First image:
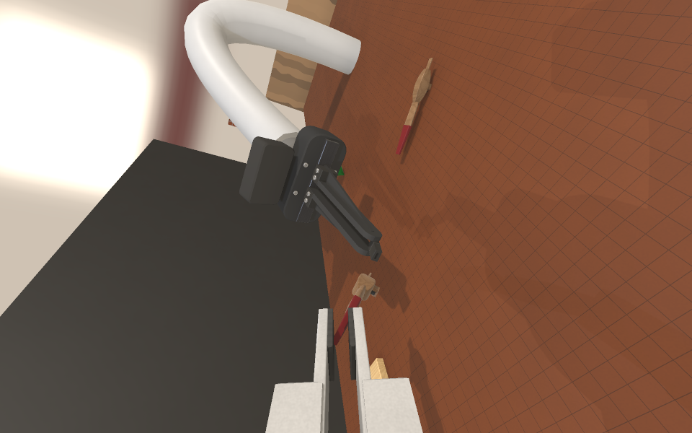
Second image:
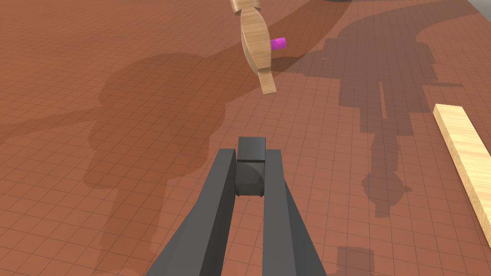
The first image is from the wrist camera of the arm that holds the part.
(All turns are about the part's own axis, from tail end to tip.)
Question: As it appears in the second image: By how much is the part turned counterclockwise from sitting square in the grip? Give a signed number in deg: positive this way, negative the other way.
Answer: 28

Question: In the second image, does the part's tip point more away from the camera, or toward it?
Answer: toward

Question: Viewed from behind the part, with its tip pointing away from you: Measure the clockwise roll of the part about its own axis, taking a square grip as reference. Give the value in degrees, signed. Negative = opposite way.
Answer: 28
